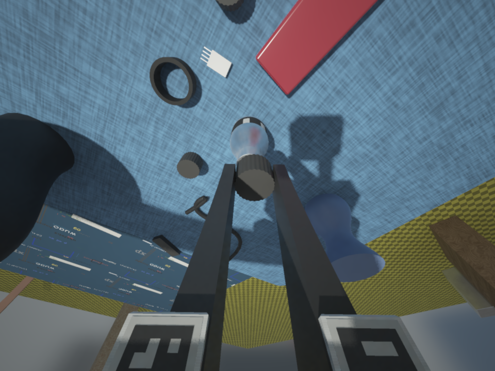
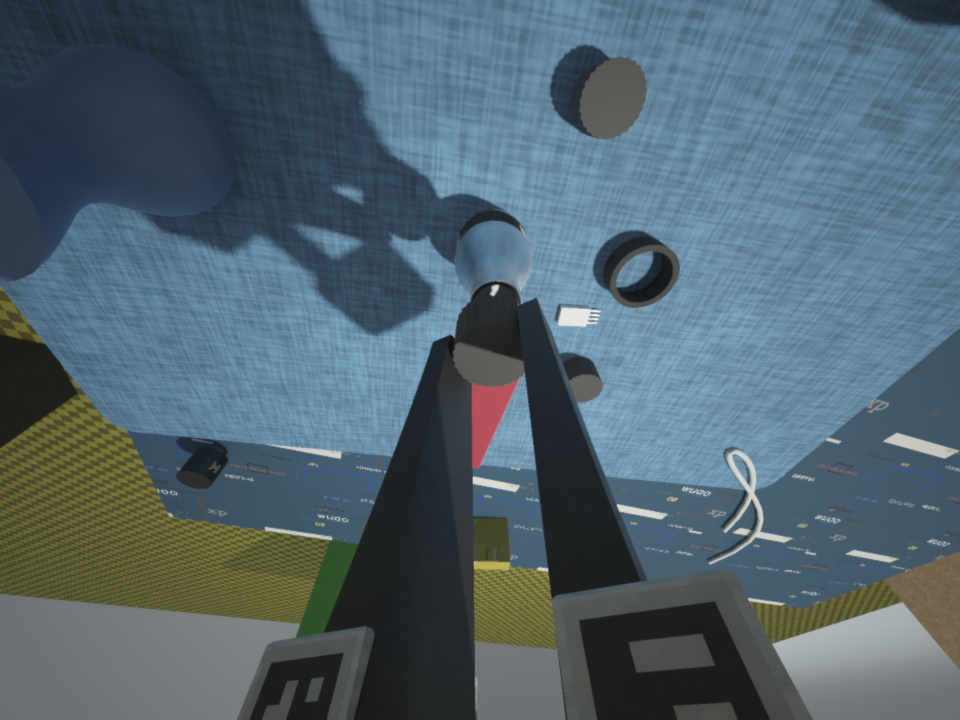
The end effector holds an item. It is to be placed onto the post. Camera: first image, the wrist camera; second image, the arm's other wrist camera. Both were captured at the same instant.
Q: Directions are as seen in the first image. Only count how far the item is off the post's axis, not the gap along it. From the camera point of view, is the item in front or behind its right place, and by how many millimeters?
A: In front, 2 mm

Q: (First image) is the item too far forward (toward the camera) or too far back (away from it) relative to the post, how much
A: too far forward, 2 mm

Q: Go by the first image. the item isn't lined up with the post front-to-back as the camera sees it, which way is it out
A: forward, toward the camera

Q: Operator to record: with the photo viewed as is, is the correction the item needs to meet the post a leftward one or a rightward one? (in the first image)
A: Leftward

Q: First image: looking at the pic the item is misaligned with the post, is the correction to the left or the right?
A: to the left

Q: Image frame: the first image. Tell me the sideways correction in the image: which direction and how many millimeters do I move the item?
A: Left, 3 mm
